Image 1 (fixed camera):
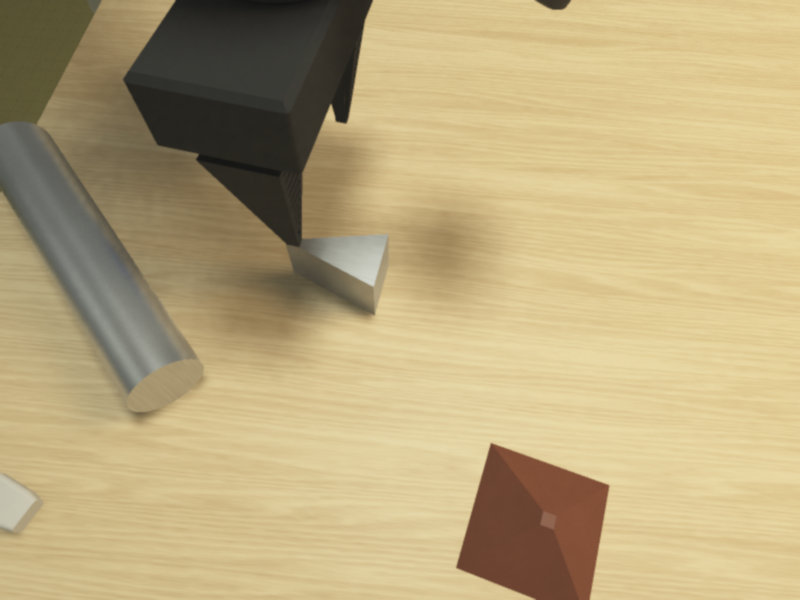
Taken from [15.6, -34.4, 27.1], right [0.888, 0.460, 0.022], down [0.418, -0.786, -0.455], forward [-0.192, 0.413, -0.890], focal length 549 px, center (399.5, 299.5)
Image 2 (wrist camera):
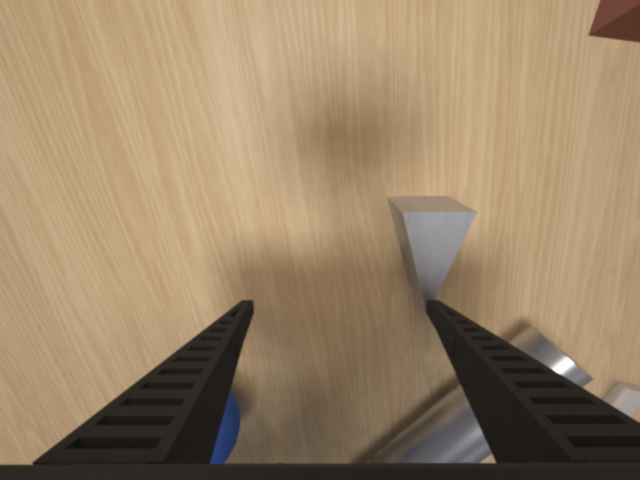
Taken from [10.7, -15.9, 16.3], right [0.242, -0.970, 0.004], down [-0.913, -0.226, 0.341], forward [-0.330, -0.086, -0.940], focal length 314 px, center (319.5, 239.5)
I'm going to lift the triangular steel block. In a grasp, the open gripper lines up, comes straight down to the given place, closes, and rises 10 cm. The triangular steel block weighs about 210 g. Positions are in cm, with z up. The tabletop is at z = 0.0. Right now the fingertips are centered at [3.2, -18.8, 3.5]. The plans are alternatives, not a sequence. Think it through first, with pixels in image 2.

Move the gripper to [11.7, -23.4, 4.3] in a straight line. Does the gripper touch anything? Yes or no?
Path of the gripper's tip: [340, 306] to [522, 149]
Height above the table: 3.5 cm to 4.3 cm
Nothing is in the way.
Answer: No

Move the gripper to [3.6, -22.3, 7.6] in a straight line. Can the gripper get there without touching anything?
Path of the gripper's tip: [340, 306] to [448, 380]
Height above the table: 3.5 cm to 7.6 cm
Nothing is in the way.
Answer: Yes

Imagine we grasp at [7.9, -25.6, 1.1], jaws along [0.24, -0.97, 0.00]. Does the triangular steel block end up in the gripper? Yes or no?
Open fingertips: [410, 232] and [568, 232]
Their height above the table: 1.1 cm
Way in: a finger hits the triangular steel block at [422, 241].
Answer: No

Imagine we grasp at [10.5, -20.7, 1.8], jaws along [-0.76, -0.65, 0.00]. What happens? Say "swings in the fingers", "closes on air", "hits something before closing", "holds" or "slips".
Open fingertips: [387, 67] and [449, 235]
Their height above the table: 1.8 cm
Way in: a finger hits the triangular steel block at [458, 249].
Answer: hits something before closing

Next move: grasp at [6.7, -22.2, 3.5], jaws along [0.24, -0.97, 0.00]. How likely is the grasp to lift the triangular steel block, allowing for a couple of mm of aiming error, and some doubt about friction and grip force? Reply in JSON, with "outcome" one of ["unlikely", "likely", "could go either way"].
Open fingertips: [344, 255] and [527, 255]
Their height above the table: 3.5 cm
Way in: clear.
Between the pads: nothing. They close 0.2 cm short of it.
Answer: {"outcome": "unlikely"}
